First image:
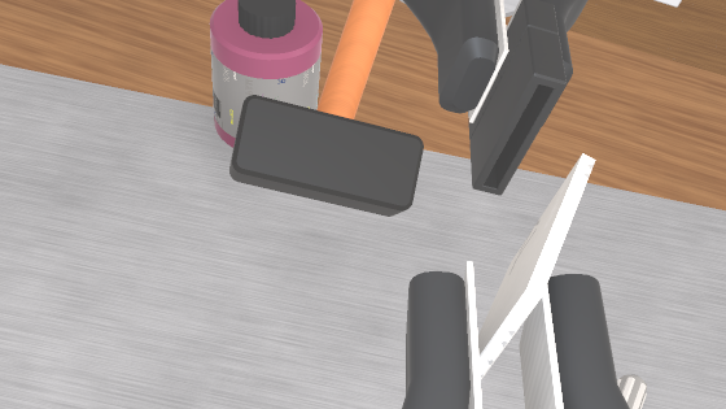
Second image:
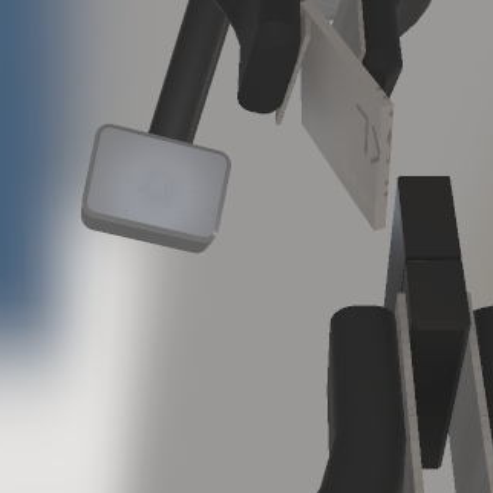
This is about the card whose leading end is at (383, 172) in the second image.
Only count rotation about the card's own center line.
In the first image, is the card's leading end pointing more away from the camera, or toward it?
Away

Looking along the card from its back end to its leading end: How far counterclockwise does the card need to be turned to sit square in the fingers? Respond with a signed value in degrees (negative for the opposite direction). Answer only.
18.9
